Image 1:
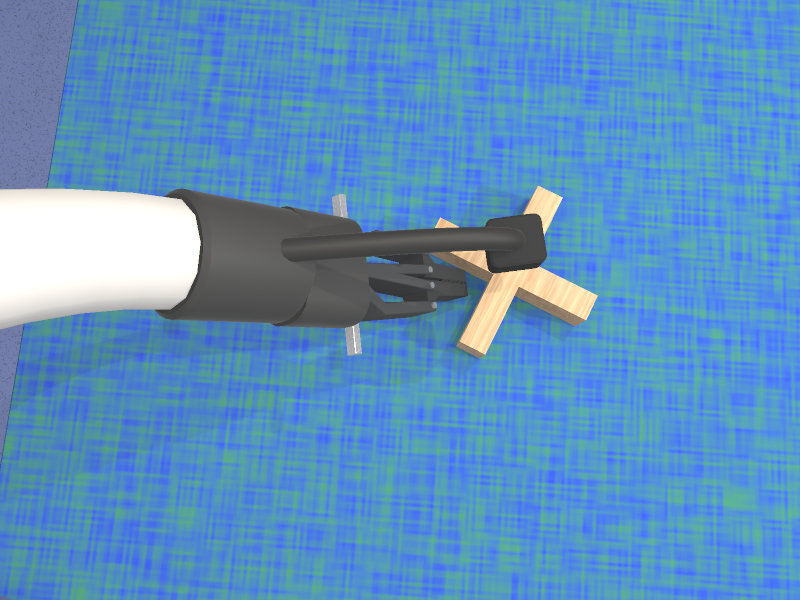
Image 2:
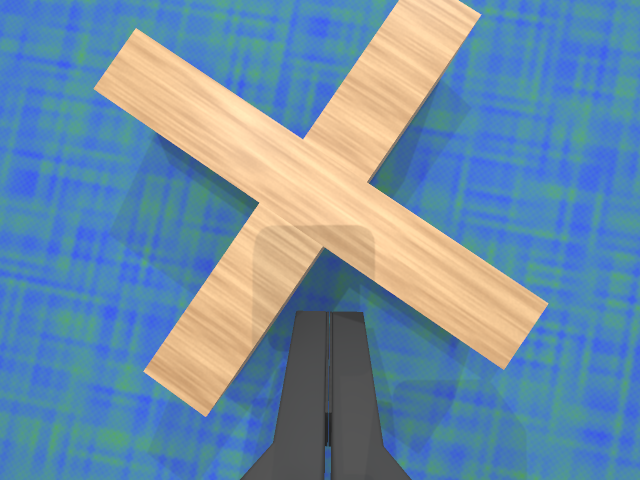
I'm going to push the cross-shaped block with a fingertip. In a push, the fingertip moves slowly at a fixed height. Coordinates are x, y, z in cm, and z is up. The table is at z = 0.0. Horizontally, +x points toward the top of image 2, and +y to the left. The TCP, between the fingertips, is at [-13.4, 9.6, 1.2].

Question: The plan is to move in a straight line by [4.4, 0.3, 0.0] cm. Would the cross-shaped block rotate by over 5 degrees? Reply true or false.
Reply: false

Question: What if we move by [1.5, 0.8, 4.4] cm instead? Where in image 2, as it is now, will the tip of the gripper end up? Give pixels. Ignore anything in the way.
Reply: [288, 310]
